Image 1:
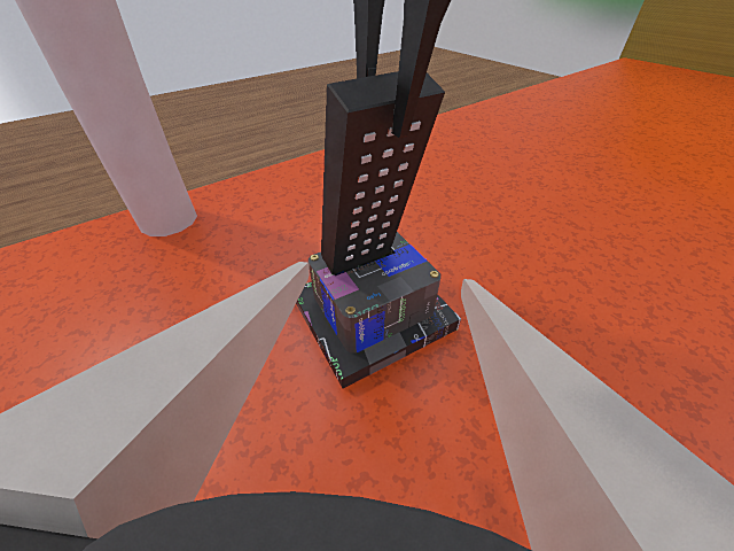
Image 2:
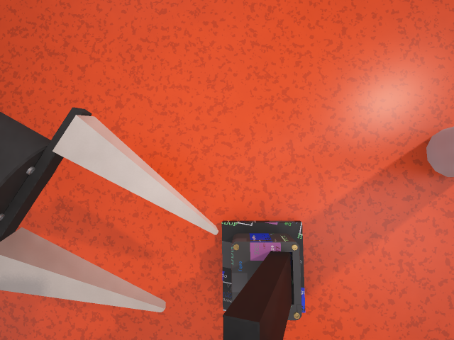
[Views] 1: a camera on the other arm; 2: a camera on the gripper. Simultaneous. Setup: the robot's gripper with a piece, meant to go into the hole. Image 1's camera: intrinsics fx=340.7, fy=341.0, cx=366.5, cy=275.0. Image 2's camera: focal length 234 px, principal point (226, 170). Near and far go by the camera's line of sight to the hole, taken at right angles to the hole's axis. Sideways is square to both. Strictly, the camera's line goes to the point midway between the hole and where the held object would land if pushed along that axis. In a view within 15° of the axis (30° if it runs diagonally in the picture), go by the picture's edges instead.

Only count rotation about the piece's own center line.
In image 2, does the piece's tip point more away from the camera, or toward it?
Away
